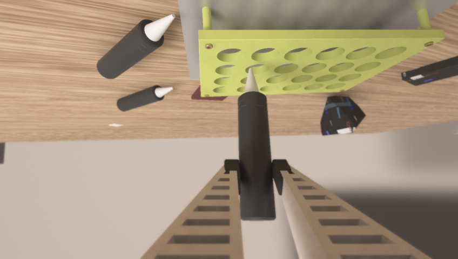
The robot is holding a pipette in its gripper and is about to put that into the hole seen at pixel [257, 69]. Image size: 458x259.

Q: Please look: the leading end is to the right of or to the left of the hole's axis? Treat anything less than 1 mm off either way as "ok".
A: left

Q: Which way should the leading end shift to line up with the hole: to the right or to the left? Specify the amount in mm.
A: right, 4.5 mm

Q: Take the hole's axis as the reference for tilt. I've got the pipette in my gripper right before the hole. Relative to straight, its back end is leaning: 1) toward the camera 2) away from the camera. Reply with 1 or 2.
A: 1

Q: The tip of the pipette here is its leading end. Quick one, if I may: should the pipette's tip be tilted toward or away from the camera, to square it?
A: Toward

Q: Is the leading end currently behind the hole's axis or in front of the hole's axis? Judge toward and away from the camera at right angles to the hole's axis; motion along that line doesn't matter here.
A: in front

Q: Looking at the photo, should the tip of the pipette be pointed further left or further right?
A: It should be pointed further left.

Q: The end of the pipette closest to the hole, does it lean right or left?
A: It leans right.

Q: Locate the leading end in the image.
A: x=250, y=69

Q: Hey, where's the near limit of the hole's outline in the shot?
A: x=256, y=64

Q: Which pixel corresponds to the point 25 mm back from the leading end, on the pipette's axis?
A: x=252, y=102

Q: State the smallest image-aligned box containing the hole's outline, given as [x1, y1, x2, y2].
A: [245, 64, 269, 74]

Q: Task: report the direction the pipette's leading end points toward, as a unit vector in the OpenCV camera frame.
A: [0.00, -0.91, 0.40]

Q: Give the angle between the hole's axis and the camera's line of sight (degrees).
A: 67°

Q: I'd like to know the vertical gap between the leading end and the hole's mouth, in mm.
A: 6.8 mm

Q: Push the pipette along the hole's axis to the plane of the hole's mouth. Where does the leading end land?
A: x=249, y=59

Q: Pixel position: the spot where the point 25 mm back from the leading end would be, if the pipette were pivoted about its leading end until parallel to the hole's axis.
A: x=254, y=106
